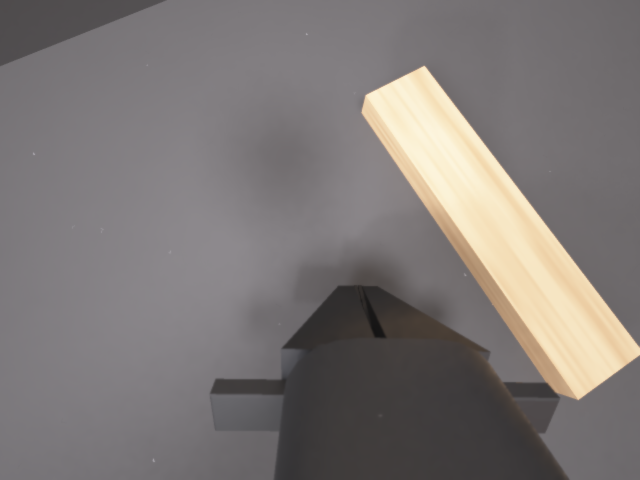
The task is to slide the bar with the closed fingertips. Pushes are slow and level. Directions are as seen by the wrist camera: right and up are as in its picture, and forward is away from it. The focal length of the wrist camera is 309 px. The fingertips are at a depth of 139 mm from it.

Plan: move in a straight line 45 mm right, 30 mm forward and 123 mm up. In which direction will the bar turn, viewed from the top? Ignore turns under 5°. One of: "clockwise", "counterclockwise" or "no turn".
clockwise

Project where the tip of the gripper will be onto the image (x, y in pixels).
(433, 57)

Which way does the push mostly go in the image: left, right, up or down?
up

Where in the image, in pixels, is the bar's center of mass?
(483, 216)

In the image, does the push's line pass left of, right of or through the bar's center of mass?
Left of it

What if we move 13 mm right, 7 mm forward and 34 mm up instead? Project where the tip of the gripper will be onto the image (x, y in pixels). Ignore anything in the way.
(383, 217)

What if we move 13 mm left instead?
(327, 292)

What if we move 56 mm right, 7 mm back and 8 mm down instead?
(489, 314)

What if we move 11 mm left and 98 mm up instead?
(331, 75)

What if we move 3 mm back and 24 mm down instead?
(357, 347)

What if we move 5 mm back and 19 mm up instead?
(358, 251)
